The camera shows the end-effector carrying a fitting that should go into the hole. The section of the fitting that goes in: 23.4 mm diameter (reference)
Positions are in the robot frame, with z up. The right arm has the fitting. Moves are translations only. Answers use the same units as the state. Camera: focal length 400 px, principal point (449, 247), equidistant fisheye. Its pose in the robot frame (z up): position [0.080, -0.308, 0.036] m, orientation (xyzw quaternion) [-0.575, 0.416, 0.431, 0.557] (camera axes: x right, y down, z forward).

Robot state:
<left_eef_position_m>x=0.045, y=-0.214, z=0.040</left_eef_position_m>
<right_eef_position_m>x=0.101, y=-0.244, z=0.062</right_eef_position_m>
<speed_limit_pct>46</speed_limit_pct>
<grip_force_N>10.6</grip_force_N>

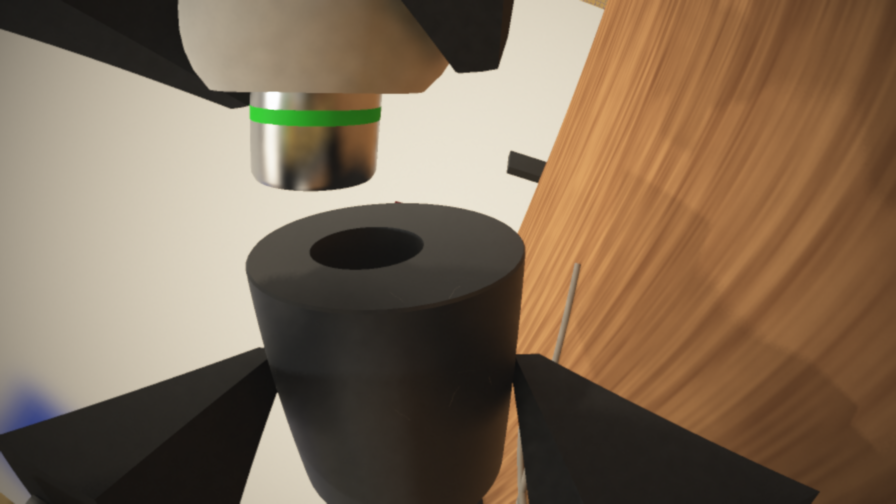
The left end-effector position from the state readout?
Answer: x=0.045, y=-0.214, z=0.040
